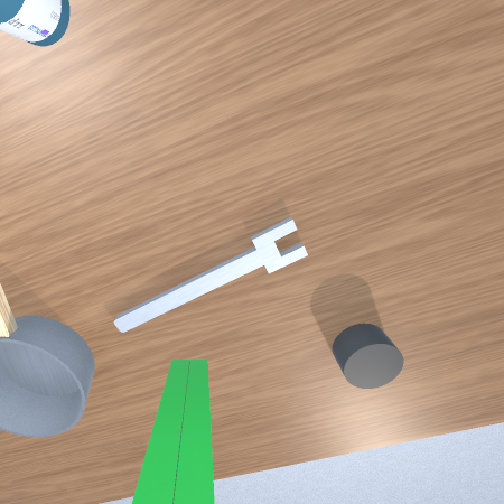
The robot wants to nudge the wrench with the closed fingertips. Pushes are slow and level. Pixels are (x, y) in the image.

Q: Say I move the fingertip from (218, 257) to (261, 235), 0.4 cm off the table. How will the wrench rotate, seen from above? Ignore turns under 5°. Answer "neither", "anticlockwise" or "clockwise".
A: neither
